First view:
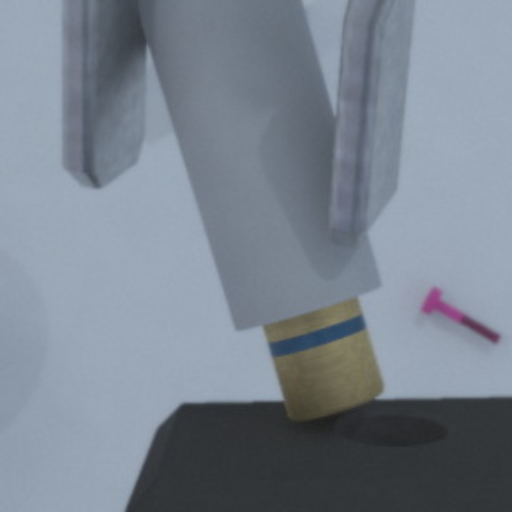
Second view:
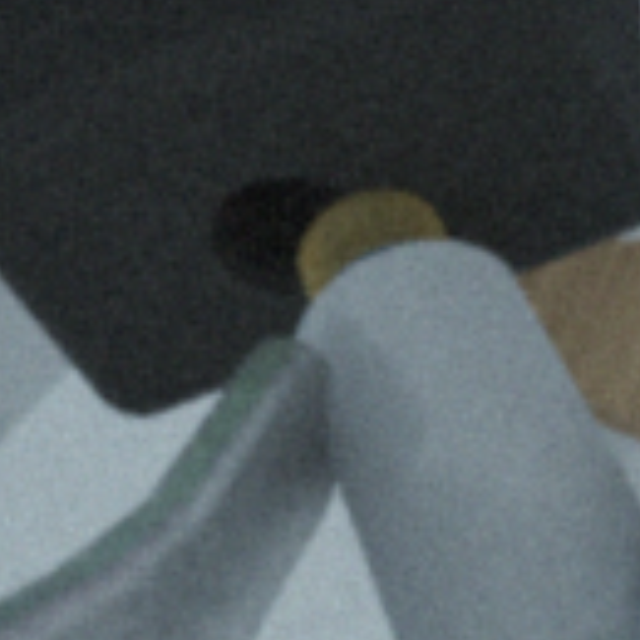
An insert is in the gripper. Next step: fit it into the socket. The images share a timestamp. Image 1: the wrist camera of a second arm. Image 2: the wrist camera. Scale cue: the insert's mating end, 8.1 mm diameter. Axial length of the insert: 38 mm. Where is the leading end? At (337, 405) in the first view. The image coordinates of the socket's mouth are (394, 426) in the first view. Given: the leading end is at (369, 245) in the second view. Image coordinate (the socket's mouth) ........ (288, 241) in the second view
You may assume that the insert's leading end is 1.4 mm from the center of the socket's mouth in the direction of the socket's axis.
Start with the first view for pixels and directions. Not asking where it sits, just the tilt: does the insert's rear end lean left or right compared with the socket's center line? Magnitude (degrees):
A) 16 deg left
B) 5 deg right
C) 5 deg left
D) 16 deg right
A
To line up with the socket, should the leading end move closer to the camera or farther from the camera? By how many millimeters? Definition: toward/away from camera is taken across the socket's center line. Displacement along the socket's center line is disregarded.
closer, 1 mm
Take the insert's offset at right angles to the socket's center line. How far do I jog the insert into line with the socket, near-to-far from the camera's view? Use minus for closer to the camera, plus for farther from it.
-1 mm
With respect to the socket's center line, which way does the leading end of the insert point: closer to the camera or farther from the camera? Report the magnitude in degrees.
closer, 8 deg
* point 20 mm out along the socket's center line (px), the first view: (389, 174)
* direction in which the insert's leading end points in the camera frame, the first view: [0.29, 0.94, -0.16]
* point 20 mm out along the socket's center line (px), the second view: (258, 486)
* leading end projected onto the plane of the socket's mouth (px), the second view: (370, 230)
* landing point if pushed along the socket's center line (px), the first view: (338, 422)
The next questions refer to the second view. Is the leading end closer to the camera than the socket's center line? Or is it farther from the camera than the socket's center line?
closer
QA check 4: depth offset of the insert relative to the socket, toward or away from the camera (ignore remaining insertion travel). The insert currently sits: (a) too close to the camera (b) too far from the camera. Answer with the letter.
a
